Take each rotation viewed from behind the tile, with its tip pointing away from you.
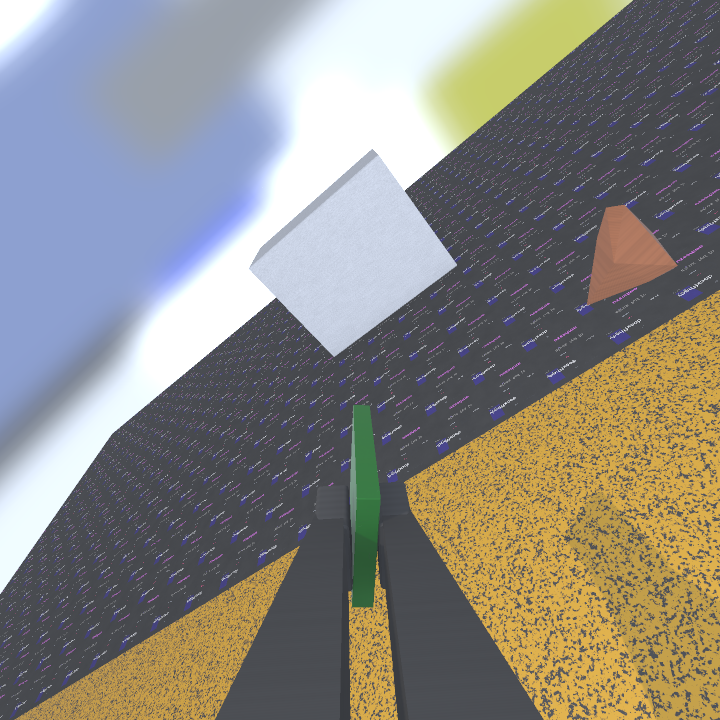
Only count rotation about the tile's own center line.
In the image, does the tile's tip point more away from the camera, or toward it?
Away

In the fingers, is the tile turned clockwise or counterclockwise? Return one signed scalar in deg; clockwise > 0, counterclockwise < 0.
+5

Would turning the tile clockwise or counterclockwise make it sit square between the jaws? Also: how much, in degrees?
5° counterclockwise
